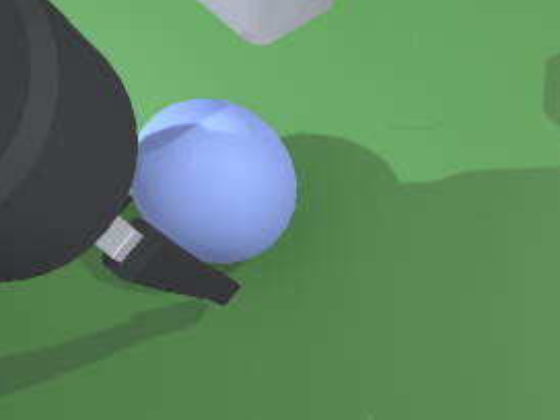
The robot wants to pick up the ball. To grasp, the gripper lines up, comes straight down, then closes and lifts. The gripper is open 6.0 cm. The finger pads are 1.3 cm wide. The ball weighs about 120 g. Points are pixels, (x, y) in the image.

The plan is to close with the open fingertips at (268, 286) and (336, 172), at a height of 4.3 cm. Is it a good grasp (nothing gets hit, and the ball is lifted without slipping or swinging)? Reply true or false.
false
